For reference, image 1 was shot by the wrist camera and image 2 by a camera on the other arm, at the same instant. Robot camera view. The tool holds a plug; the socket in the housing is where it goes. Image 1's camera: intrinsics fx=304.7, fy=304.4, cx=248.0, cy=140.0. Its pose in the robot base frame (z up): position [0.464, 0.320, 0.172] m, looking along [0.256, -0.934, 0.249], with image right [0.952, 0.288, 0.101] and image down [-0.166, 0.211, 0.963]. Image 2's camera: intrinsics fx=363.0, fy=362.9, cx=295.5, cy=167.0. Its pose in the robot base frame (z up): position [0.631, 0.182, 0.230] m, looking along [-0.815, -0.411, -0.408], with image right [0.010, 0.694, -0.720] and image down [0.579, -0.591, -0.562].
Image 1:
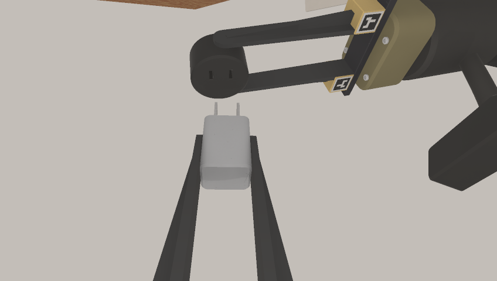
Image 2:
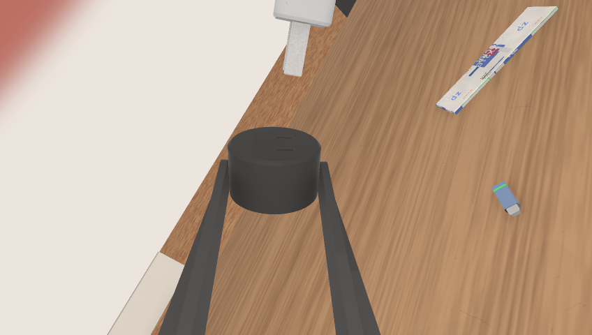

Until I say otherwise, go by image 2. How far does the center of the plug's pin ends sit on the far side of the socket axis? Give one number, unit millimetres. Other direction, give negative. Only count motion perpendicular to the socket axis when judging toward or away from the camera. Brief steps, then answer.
Image 2: leading end at (291, 73), socket at (284, 142)
Image 1: leading end at (227, 106), socket at (221, 75)
Let g be the gap along the axis, d the offset away from image 2's camera, and s the offset to the right in image 2
s ≈ 1.7 mm
In image 2 it looks 25.7 mm out along the axis: 0.92 g + 0.39 d = 25.7
In image 1 it looks 1.1 mm across the axis (right is positive): -0.99 d + 0.15 s = 1.1
Solving: g = 28.3 mm, d = -0.9 mm
Answer: -0.9
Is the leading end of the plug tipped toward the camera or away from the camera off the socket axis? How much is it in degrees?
7° toward
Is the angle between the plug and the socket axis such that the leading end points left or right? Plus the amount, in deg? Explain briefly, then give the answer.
Leading end at (291, 73)
20 mm back along its center line: (301, 16)
If it were straight, that would be at (293, 15)
The difference has a component of 7.7 px right
At about 2.86 px/mm, that's 7.7 / 2.86 = 2.7 mm
Its rear end leans asin(2.7 / 20) = 8° that way, so its leading end points left
Answer: 8° left
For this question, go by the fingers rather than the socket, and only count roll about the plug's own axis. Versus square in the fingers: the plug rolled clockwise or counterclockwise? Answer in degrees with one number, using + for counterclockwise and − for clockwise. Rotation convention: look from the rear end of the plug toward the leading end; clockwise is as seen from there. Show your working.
Across its leading end, its midline runs from (283, 72) to (299, 75)
Square in the fingers, that would run from (283, 72) to (299, 75)
So it's rolled about 0°
Answer: 0
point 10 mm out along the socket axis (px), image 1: (222, 86)
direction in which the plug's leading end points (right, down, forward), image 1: [-0.04, -0.72, 0.69]
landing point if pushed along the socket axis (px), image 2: (288, 143)
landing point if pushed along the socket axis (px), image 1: (222, 73)
